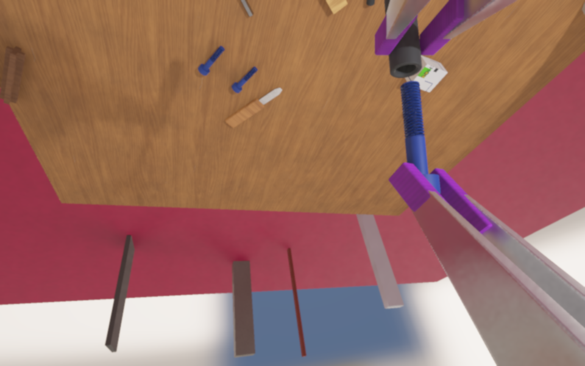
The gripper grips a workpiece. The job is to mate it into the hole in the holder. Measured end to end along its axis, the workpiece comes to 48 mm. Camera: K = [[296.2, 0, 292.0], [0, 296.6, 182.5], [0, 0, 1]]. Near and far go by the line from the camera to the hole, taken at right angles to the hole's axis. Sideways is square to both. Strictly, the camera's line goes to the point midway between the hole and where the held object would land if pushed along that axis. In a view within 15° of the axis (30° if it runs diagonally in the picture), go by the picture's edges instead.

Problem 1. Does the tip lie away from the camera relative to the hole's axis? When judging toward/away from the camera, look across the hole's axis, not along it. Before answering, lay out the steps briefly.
Tip at (409, 84), hole at (405, 70)
Gap along the axis ≈ 7.6 mm
Pushed straight in, it lands at (408, 68)
Its miss has a component of 1.8 px toward the camera
Scale that way ≈ 1.11 px/mm
Offset = 1.8 / 1.11 = 1.6 mm
Answer: No

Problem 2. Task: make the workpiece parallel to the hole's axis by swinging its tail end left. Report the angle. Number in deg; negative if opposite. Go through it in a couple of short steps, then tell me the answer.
Tip at (409, 84)
30 mm back along its center line: (416, 152)
If it were straight, that would be at (416, 152)
The difference has a component of 0.0 px right
At about 2.62 px/mm, that's 0.0 / 2.62 = 0.0 mm
Its tail end leans asin(0.0 / 30) = 0° that way
Answer: 0

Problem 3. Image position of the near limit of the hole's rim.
(405, 66)

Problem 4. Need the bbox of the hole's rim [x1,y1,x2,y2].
[395, 65, 416, 75]

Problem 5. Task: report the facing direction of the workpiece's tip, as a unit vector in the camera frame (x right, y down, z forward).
[-0.02, -0.99, 0.16]

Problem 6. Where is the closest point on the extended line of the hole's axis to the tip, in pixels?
(407, 87)

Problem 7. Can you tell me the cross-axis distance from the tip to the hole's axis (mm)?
2.0 mm
